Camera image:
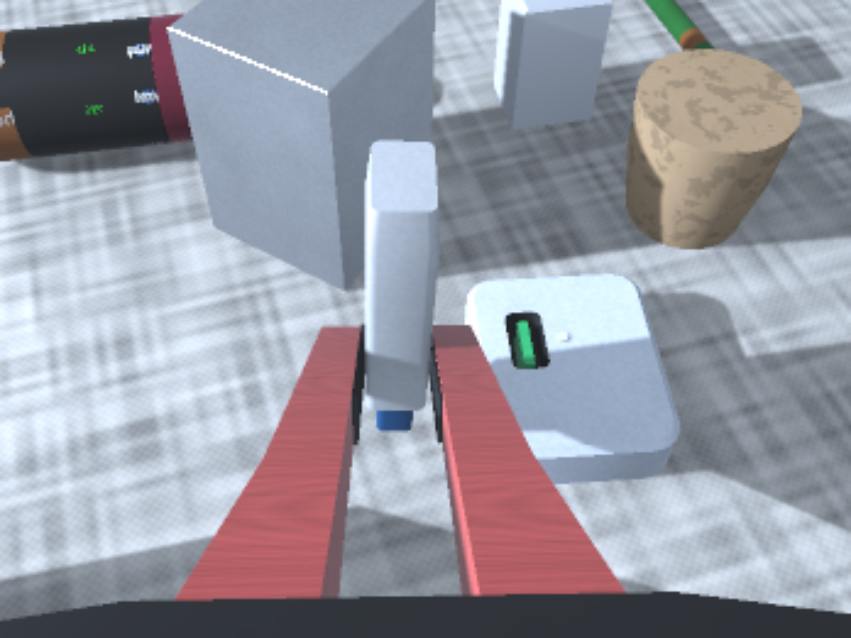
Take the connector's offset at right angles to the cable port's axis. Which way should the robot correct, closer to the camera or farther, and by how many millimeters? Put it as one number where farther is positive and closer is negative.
+16.6 mm
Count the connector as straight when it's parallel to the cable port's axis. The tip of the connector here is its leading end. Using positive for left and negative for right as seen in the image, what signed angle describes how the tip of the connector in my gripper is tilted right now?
2°
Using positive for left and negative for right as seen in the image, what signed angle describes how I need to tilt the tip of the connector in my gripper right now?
-2°
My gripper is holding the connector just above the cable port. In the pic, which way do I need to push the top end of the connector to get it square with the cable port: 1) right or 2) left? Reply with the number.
2
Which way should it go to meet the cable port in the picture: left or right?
Right
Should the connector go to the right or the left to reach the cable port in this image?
The right
